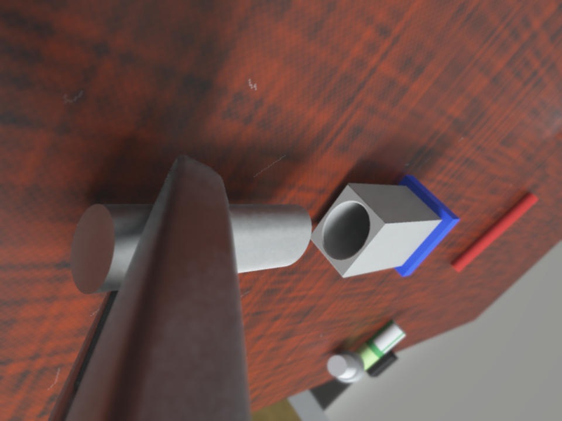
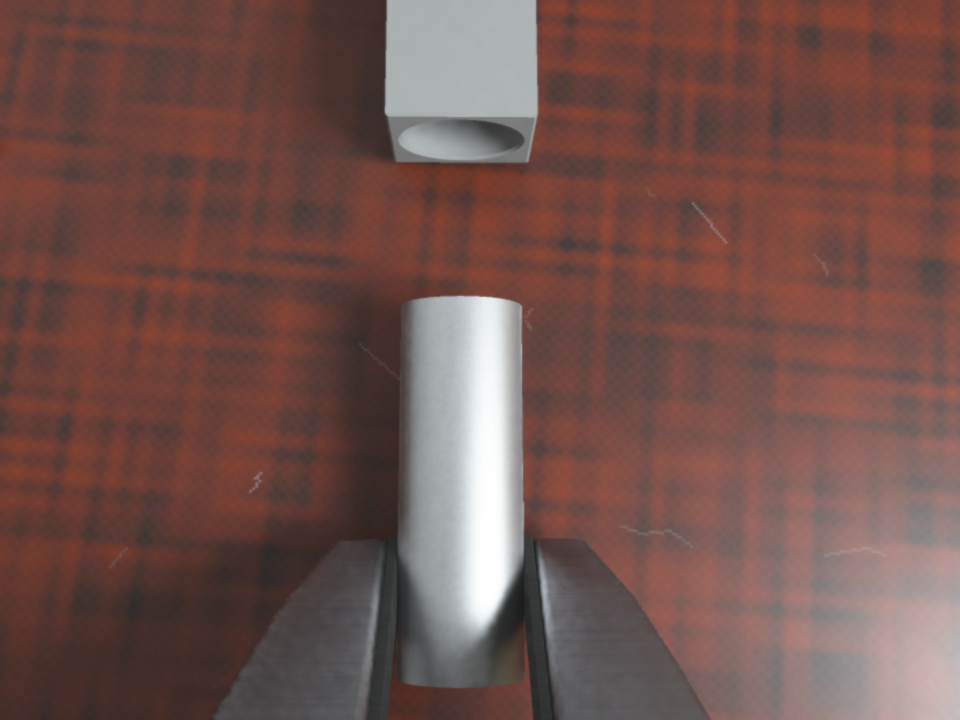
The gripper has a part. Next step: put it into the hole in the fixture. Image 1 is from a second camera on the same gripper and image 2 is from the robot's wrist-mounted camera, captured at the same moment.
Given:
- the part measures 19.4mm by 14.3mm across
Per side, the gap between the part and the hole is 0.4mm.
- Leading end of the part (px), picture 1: (287,235)
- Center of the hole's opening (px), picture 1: (345,230)
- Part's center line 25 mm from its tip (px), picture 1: (218,240)
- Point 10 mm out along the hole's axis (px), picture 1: (326,232)
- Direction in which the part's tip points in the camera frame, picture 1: [0.66, 0.00, 0.75]
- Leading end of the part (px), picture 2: (461,306)
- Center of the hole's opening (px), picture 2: (461,141)
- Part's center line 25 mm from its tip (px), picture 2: (460,463)
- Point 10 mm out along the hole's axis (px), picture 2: (461,198)
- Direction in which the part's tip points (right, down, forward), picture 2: [0.00, -0.99, 0.17]
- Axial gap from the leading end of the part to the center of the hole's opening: 28.4 mm
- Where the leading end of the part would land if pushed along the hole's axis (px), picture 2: (461,140)
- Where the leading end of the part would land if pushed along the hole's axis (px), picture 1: (345,231)
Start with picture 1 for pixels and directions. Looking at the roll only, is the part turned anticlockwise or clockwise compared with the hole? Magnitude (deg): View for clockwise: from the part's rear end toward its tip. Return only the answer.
0 degrees
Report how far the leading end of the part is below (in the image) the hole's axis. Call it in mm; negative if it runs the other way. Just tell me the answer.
0.1
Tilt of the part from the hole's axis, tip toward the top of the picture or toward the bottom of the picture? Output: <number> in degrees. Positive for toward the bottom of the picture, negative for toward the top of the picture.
0
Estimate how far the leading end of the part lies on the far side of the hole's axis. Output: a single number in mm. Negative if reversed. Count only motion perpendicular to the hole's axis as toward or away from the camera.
-0.1
